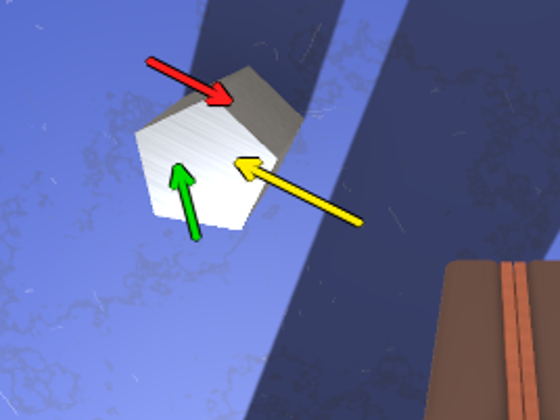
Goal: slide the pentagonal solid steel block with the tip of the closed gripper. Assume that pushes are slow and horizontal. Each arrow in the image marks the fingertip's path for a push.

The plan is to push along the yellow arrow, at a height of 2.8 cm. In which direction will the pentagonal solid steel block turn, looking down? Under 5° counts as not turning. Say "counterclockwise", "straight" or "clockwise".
straight
